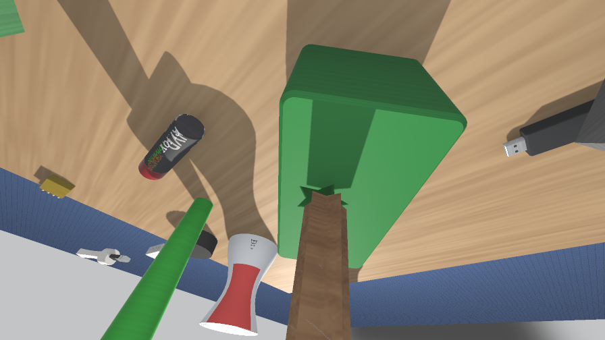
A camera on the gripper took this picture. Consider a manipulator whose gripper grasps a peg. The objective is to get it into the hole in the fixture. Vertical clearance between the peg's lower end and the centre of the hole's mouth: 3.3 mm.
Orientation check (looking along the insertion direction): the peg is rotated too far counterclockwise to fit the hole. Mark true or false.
False

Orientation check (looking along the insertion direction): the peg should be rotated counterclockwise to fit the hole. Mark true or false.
True

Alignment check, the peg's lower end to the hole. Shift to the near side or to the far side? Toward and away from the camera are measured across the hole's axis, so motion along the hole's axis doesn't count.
far side

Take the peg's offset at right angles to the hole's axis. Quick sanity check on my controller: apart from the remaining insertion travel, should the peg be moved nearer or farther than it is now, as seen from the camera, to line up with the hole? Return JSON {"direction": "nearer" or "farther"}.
{"direction": "farther"}

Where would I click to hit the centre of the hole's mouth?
(320, 200)

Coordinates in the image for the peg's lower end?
(325, 203)

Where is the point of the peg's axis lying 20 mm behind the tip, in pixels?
(322, 263)

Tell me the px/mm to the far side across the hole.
1.7

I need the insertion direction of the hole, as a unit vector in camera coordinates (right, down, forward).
[0.11, -0.70, 0.71]

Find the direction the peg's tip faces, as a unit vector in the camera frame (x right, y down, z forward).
[0.11, -0.70, 0.71]

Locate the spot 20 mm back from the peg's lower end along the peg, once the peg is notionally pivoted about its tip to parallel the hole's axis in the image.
(322, 263)

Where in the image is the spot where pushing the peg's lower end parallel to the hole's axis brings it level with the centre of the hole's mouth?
(326, 195)

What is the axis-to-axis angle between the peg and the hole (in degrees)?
0.0 deg

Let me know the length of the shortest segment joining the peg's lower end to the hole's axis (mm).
3 mm
